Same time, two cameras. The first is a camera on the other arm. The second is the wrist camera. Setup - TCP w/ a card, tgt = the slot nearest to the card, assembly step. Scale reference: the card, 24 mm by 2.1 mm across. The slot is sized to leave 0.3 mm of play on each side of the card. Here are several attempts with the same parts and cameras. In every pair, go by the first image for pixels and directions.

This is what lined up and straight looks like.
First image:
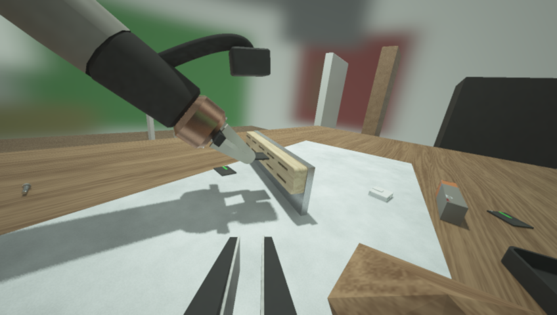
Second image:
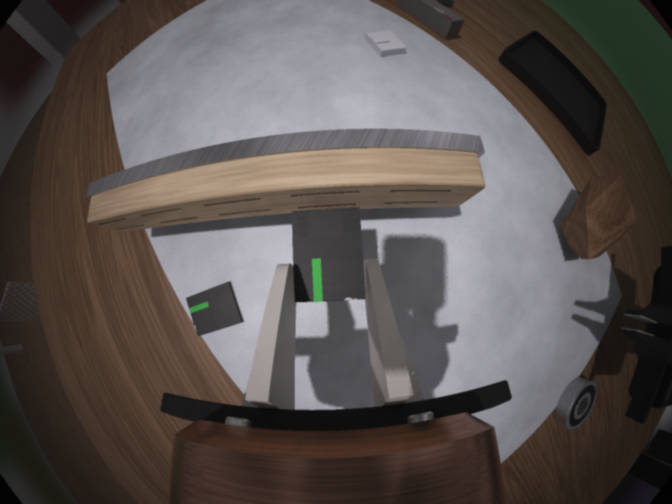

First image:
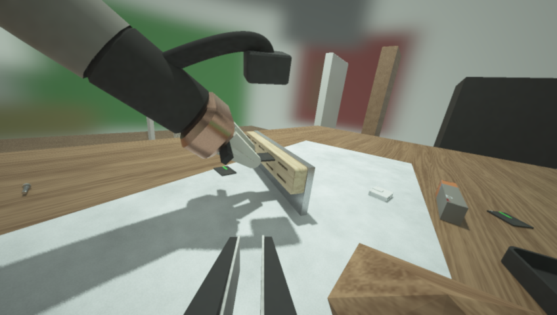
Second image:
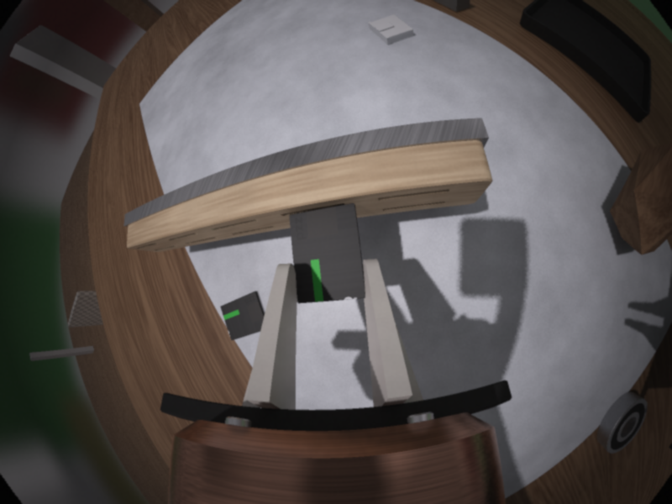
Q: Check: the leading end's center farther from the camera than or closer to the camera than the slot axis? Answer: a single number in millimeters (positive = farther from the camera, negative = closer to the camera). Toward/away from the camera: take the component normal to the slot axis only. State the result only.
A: -3.5

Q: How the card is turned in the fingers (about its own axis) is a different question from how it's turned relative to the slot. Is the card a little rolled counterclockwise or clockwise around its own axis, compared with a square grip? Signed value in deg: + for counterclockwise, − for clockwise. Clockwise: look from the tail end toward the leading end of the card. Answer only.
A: 14

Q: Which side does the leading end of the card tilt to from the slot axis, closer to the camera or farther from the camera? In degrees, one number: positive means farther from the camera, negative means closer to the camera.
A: 1

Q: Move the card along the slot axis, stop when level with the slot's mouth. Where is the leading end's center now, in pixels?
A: [271, 156]

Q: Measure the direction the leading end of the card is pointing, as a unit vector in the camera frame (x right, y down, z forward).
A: [0.90, -0.06, 0.43]

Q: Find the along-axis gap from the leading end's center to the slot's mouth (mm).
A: 0.5 mm
